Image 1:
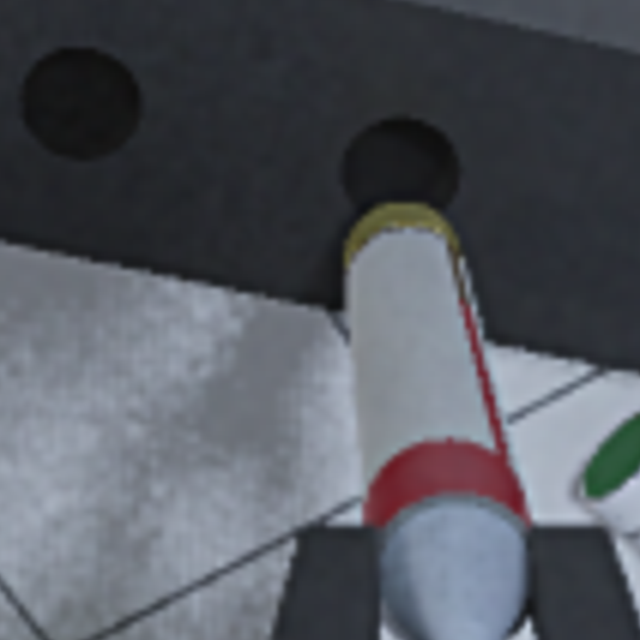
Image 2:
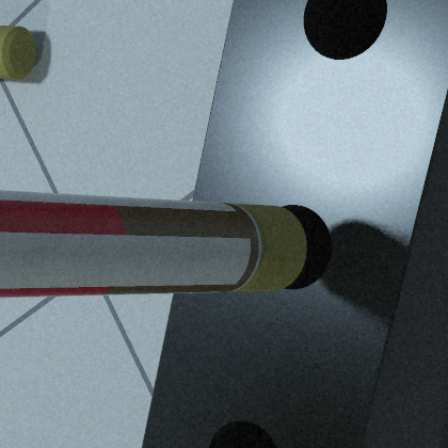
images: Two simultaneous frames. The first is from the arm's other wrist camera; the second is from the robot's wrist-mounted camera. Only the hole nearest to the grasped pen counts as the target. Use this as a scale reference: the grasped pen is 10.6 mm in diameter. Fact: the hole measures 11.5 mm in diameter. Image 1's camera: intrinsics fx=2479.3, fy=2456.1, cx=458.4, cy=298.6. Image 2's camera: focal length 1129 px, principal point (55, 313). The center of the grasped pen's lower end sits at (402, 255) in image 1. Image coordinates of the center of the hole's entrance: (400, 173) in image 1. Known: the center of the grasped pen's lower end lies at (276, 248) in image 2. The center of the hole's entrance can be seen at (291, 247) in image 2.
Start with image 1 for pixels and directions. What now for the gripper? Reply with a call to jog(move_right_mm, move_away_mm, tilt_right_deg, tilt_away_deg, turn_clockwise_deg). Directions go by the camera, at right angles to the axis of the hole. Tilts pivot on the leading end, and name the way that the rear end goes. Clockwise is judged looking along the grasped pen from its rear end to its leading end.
jog(0.2, -3.6, -2, 10, 0)
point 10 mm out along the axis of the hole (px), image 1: (402, 212)
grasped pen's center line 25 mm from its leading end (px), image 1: (413, 325)
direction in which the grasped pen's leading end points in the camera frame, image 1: [-0.06, -0.25, 0.97]
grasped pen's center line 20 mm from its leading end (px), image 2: (168, 246)
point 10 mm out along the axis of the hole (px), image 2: (256, 247)
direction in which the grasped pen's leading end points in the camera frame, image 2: [0.74, -0.03, 0.67]
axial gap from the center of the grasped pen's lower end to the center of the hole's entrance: 11.8 mm
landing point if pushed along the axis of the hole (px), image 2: (316, 247)
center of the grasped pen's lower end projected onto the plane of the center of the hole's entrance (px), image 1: (400, 208)
